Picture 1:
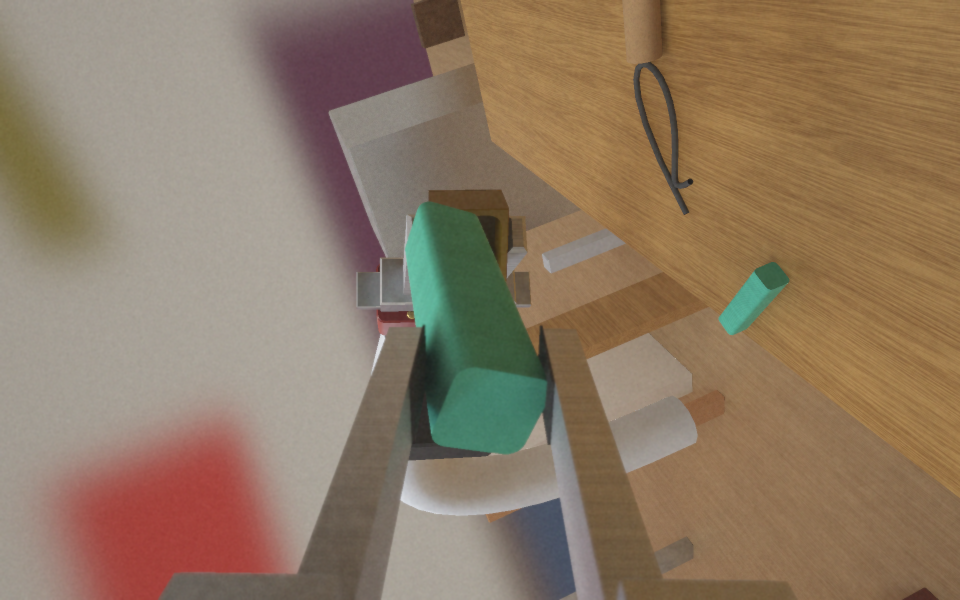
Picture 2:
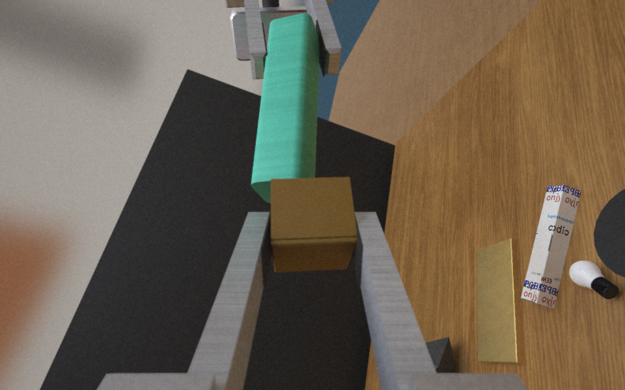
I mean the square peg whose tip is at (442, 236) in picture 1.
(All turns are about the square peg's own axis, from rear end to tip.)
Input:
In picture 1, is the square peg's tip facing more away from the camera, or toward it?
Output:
Away
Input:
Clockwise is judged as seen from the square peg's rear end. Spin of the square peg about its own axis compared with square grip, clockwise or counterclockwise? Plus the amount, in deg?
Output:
20 degrees clockwise
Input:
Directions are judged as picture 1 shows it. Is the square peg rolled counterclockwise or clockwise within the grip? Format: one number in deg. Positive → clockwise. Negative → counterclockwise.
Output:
20
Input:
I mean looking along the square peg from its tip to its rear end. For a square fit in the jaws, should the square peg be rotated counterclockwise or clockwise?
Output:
Clockwise
